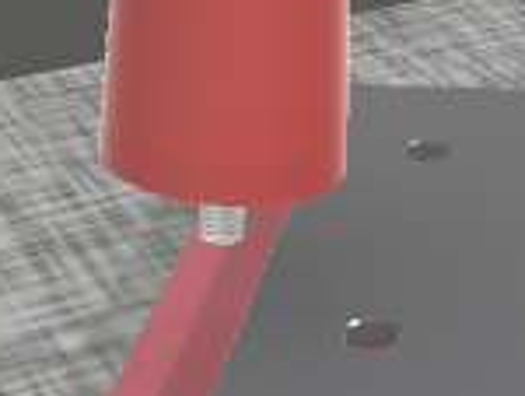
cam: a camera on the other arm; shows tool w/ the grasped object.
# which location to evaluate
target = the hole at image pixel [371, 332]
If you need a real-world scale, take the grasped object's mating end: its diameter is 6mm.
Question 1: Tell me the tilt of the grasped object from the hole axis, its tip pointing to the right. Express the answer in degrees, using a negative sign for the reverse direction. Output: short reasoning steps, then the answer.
Tip at [220, 235]
30 mm back along its center line: [229, 14]
If it were straight, that would be at [198, 16]
The difference has a component of 31.2 px to the right
At about 8.18 px/mm, that's 31.2 / 8.18 = 3.8 mm
Its tail end leans asin(3.8 / 30) = 7° that way, so its tip points to the left
Answer: -7
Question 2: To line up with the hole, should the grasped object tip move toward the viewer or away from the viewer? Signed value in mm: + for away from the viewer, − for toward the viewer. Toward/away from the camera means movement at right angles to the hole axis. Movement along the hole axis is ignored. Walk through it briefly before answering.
Tip at [220, 235], hole at [371, 332]
Gap along the axis ≈ 8.0 mm
Pushed straight in, it lands at [226, 288]
Its miss has a component of 53.4 px away from the viewer
Scale that way ≈ 3.64 px/mm
Offset = 53.4 / 3.64 = 14.7 mm
Answer: -14.7
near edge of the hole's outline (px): [373, 346]
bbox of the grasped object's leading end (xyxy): [198, 226, 243, 244]
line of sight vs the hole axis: 61°
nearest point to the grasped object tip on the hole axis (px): [368, 277]
